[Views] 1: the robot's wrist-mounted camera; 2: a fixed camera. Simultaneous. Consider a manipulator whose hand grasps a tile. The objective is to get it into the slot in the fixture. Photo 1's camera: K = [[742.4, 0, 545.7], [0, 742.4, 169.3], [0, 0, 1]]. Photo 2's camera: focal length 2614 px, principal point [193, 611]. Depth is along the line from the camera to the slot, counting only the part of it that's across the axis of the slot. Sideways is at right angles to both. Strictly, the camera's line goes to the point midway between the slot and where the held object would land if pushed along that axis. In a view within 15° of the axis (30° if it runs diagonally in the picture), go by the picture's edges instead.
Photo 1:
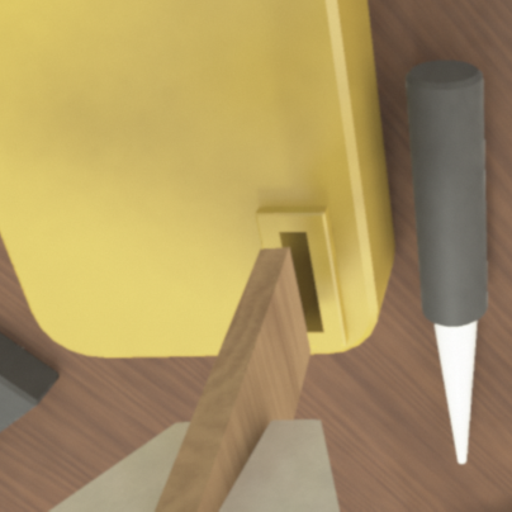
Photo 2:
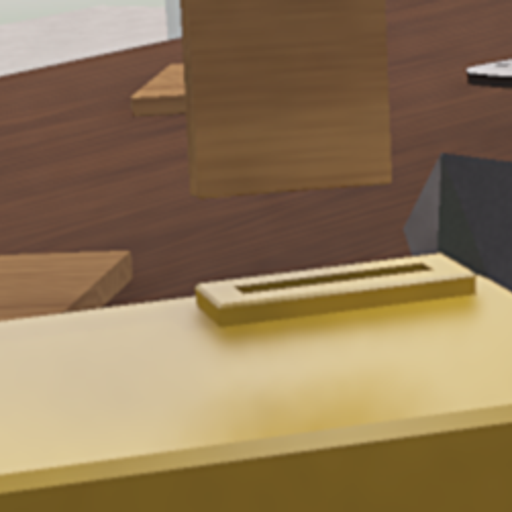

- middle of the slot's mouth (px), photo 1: [302, 284]
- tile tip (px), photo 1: [287, 301]
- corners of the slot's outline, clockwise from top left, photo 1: [278, 232], [306, 231], [324, 332], [298, 333]
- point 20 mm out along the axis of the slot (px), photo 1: [269, 356]
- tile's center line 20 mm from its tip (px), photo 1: [259, 388]
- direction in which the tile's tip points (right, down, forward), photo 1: [-0.10, -0.49, 0.86]
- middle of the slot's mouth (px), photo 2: [333, 278]
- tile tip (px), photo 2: [291, 189]
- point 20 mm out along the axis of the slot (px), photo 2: [323, 107]
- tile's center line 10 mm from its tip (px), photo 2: [287, 102]
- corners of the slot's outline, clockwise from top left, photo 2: [232, 286], [422, 262], [435, 270], [243, 294]
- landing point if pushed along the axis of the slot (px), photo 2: [297, 281]
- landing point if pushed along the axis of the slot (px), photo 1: [303, 265]

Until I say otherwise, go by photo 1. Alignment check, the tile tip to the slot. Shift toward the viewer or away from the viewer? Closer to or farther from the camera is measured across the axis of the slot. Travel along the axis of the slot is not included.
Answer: away

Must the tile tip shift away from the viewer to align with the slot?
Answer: yes

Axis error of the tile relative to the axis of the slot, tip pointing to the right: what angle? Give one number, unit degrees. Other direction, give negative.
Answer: -5
